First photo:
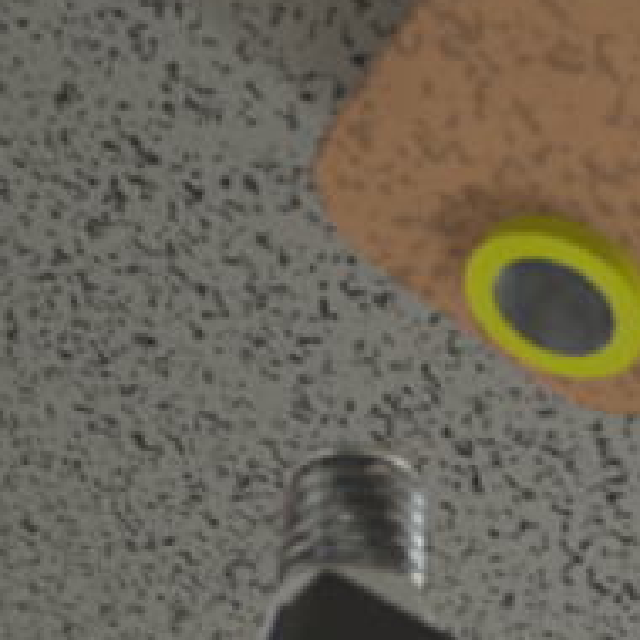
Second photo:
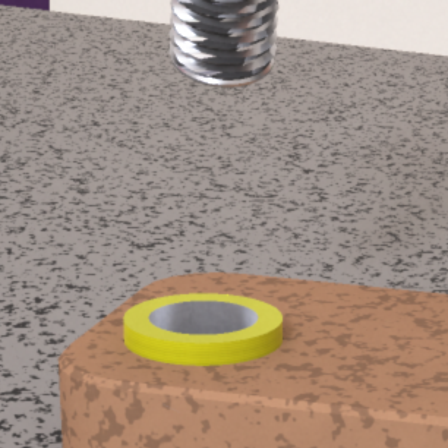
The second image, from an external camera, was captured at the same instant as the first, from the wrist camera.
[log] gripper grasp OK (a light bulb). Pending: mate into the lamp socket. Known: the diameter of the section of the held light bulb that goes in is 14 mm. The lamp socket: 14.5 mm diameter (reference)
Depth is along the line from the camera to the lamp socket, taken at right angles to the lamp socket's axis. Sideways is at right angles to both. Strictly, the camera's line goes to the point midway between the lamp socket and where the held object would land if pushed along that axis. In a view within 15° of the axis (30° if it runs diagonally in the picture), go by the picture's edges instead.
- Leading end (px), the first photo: (354, 483)
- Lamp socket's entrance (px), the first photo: (553, 308)
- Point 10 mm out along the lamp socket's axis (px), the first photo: (518, 372)
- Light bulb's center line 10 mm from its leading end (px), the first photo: (350, 571)
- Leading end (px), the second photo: (222, 60)
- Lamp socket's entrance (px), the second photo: (203, 317)
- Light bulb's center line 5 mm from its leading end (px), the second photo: (223, 27)
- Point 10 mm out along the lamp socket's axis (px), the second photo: (202, 244)
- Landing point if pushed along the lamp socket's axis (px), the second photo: (224, 297)
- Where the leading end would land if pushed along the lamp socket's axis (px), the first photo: (484, 259)

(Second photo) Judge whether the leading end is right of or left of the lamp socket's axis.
Right

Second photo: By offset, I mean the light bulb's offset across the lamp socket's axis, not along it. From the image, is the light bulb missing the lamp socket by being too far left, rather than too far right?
No

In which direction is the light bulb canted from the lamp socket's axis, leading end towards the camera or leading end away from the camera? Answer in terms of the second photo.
Away

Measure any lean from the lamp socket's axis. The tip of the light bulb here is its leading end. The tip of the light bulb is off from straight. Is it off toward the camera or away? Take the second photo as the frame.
away

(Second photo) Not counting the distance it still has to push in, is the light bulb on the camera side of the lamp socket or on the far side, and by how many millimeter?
On the far side, 9 mm.

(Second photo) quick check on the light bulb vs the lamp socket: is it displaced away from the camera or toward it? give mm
away from the camera, 9 mm

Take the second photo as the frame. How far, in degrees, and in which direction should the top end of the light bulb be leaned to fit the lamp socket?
2.6° to the left

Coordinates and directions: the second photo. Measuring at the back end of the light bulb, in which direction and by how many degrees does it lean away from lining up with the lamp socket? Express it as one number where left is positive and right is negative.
-2.6°

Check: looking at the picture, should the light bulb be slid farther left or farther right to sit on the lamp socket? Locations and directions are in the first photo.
Farther right

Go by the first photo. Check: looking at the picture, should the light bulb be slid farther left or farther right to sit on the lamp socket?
Farther right
